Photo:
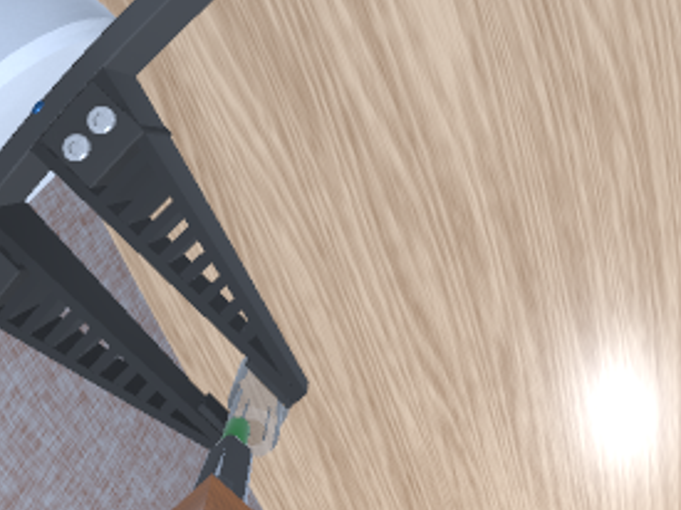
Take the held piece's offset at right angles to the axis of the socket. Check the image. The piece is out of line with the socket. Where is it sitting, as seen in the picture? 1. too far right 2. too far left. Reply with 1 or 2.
2

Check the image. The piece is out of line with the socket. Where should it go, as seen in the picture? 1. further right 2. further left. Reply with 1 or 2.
1
